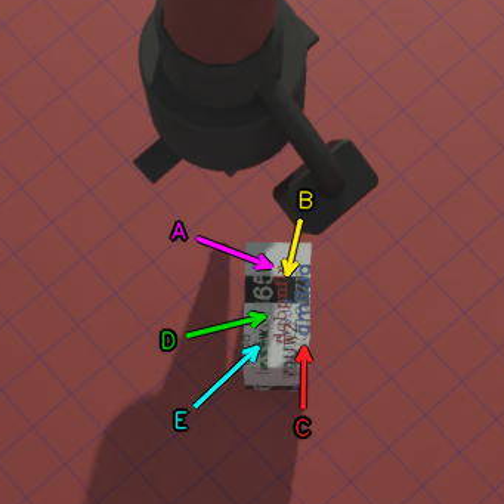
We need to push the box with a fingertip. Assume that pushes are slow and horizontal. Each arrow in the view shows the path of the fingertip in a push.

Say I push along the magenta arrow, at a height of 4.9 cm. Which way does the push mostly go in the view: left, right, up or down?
right

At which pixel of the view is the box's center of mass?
[277, 319]

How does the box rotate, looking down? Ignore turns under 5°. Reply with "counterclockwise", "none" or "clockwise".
clockwise
